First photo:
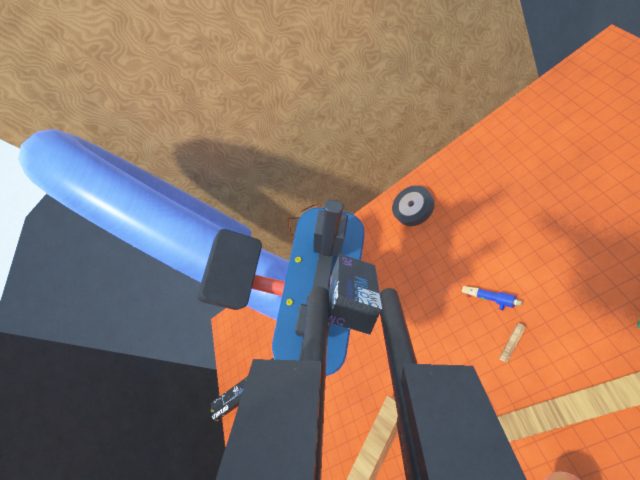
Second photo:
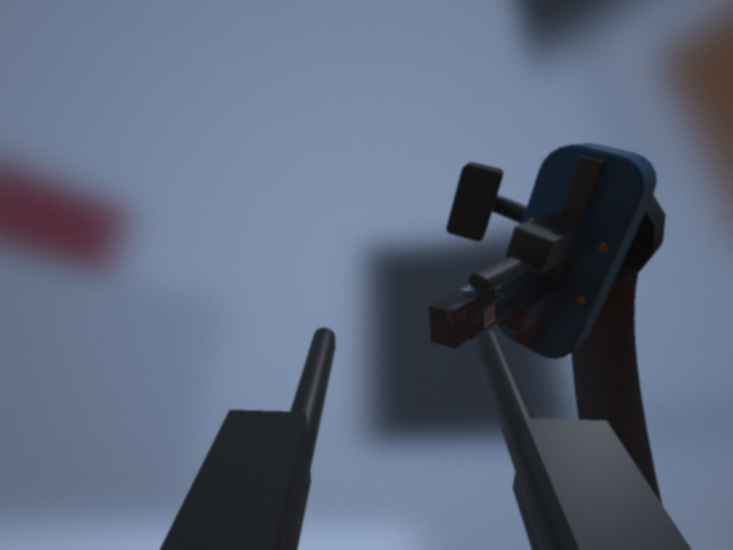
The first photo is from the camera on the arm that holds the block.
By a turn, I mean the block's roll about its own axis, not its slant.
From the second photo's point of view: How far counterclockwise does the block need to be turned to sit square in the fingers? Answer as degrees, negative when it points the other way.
-18
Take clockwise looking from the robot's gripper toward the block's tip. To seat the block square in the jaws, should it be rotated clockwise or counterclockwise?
counterclockwise
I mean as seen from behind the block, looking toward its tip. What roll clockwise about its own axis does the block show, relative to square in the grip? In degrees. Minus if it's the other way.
+18
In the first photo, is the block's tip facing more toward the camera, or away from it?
away
